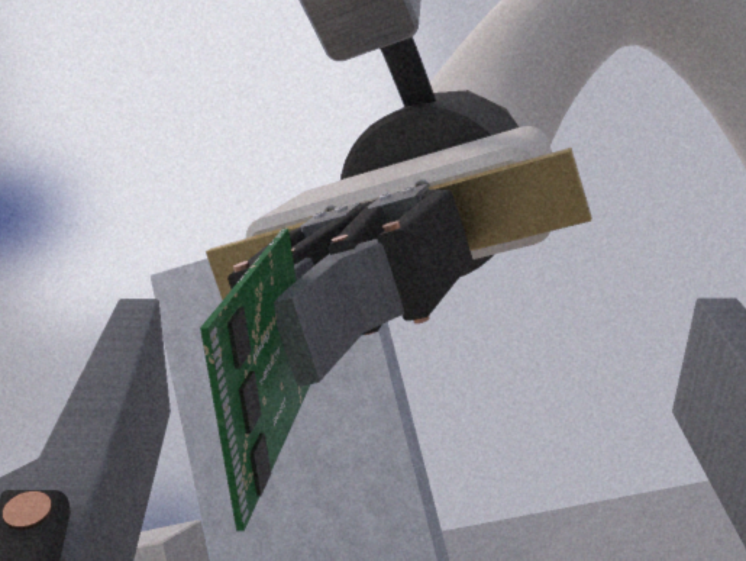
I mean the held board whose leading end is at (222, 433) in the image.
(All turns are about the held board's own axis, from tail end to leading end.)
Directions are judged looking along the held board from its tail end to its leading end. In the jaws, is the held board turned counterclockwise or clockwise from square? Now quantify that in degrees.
12° counterclockwise
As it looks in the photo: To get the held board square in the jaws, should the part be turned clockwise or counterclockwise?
Counterclockwise
